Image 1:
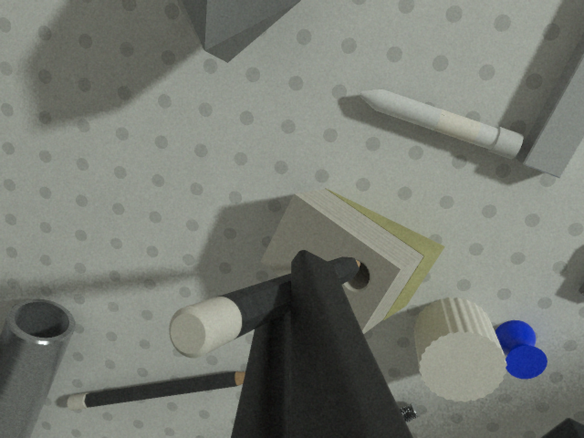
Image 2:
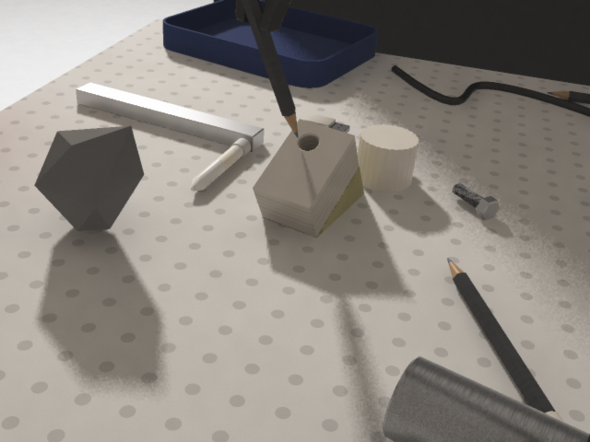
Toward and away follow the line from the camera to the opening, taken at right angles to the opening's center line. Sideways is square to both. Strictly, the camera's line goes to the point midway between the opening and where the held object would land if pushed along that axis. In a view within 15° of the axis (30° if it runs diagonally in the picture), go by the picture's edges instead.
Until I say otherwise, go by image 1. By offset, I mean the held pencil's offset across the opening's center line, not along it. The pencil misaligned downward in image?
No
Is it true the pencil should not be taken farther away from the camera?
No
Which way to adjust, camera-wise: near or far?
Far.
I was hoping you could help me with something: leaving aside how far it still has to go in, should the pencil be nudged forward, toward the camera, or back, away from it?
back
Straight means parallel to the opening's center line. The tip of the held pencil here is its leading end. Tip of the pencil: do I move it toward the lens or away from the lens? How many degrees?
Toward the lens, 13°
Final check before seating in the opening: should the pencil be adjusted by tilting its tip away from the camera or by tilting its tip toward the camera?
It should be adjusted by tilting its tip 13° toward the camera.
